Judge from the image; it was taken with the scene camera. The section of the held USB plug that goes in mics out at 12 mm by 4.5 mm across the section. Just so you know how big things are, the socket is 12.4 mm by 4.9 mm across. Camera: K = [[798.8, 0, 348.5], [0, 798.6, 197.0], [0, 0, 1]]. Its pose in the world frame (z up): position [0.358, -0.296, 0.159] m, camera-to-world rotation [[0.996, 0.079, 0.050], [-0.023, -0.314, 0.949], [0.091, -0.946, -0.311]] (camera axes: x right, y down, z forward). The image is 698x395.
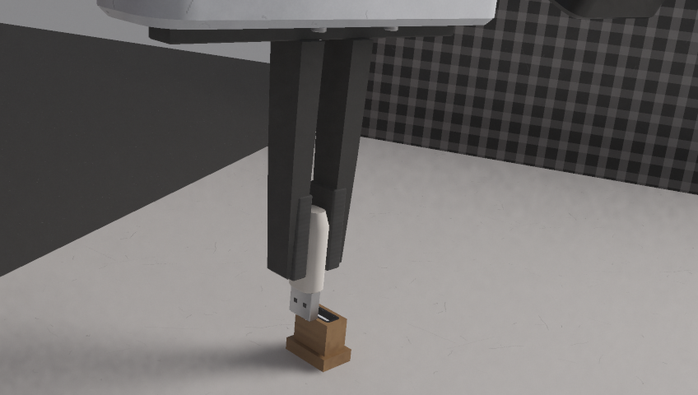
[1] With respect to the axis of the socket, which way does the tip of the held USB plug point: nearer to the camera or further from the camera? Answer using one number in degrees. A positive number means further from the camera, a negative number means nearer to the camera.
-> 0

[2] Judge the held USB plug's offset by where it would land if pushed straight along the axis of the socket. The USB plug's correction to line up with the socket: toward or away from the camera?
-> Away

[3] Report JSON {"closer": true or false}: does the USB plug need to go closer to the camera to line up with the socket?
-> {"closer": false}

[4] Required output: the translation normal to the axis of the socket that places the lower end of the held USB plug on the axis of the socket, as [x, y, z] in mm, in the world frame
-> [7.0, 2.4, 0.0]

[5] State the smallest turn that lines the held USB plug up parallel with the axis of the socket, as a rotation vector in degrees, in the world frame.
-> [0, 0, 0]

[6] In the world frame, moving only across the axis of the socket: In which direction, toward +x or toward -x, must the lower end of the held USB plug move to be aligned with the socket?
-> +x

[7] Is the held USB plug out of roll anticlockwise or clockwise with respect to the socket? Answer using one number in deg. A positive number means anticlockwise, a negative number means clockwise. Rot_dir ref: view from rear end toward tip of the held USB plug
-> 0
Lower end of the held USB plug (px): (303, 314)
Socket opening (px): (321, 313)
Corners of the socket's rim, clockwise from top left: (306, 309), (315, 306), (336, 318), (327, 321)
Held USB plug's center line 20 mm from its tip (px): (307, 267)
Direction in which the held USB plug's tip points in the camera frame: [-0.10, 0.95, 0.30]
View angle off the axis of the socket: 63 degrees

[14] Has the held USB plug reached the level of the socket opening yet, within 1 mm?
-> Yes
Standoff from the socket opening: 0 mm
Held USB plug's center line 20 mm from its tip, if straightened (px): (307, 267)
